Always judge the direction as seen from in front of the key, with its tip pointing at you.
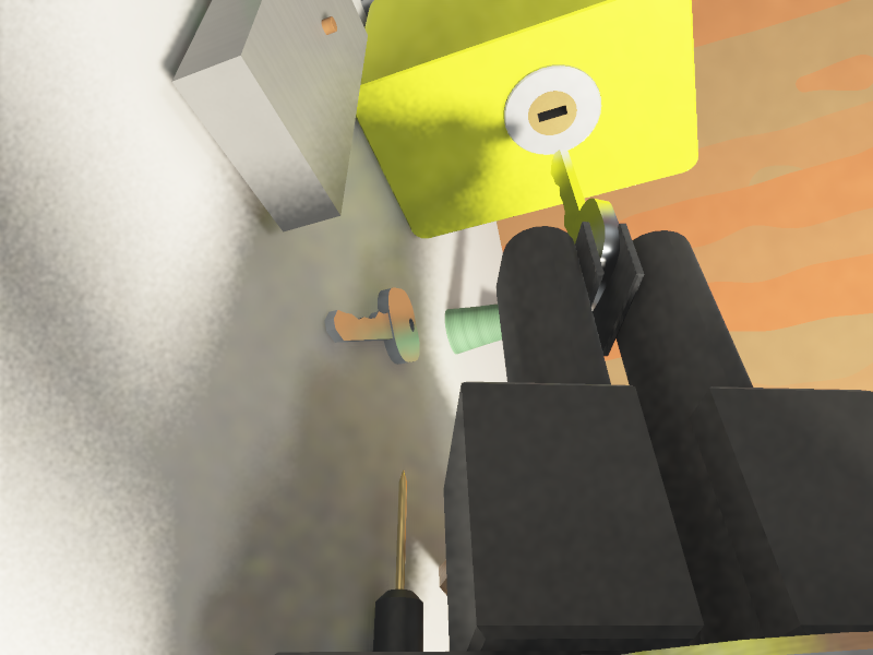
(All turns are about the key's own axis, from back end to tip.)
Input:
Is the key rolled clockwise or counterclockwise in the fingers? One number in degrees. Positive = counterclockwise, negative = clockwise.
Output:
9
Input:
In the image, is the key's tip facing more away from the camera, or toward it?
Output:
away
